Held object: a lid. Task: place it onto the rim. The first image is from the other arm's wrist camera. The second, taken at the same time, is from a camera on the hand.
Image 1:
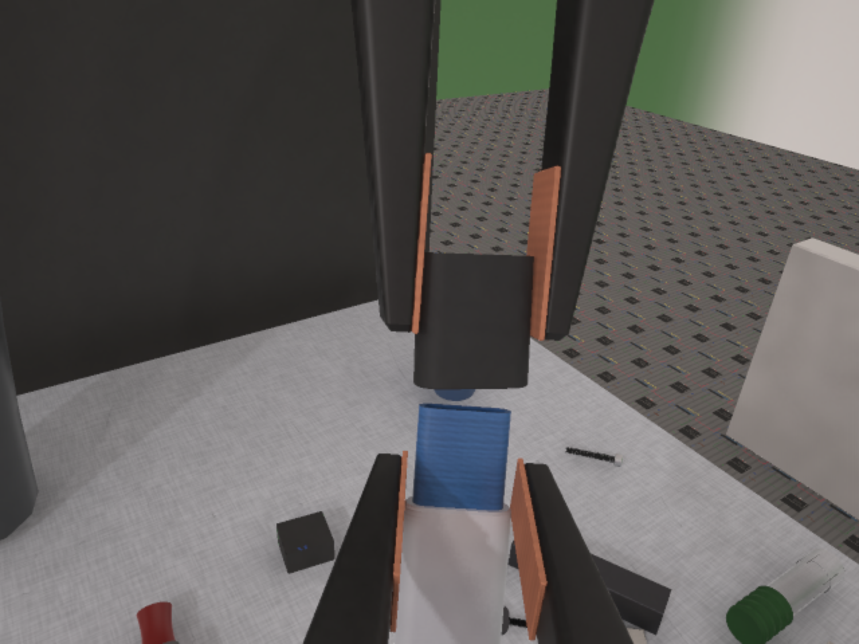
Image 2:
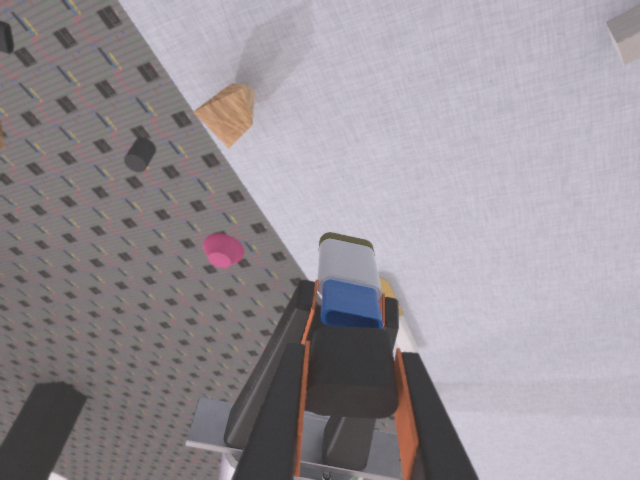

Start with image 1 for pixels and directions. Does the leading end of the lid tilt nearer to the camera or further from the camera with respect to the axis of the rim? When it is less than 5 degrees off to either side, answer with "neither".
neither
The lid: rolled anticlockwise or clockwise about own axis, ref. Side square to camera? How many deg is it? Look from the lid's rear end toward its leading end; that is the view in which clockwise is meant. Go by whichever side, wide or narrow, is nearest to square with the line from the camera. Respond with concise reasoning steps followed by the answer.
Across its leading end, its midline runs from [414, 385] to [525, 383]
Square to the camera, that would run from [413, 382] to [529, 387]
So it's rolled about 17° anticlockwise
Answer: anticlockwise, 17 degrees
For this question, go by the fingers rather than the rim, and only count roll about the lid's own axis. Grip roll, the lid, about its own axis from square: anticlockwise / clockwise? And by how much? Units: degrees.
anticlockwise, 4 degrees
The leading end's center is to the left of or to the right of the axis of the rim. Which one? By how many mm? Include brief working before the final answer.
Leading end at [471, 384], rim at [465, 408]
Gap along the axis ≈ 5.7 mm
Pushed straight on, it lands at [468, 411]
Its miss has a component of 4.1 px to the right
Scale that way ≈ 4.69 px/mm
Offset = 4.1 / 4.69 = 0.9 mm
Answer: right, 0.9 mm
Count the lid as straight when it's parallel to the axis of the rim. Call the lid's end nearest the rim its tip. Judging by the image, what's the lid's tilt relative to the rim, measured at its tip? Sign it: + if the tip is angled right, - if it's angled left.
2°
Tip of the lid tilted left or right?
Right
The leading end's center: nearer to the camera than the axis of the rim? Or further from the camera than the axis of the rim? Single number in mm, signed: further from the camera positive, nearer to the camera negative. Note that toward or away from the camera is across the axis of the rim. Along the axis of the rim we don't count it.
-3.2
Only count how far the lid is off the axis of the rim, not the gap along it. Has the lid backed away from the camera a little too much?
No
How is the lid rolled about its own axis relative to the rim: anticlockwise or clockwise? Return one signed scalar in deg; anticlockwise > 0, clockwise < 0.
+12
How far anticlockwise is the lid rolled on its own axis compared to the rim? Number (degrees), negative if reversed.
+12
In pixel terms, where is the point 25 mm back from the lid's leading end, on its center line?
[475, 265]
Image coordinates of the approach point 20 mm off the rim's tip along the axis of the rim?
[472, 316]
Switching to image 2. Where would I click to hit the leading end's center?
[352, 340]
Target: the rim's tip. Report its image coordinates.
[352, 321]
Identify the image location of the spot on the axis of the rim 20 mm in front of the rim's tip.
[355, 358]
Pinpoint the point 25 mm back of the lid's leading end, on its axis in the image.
[351, 395]
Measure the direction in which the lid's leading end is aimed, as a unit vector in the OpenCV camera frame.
[0.07, -0.40, 0.91]
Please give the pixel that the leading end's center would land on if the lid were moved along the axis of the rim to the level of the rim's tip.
[351, 331]
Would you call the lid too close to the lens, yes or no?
No
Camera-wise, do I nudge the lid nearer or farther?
nearer
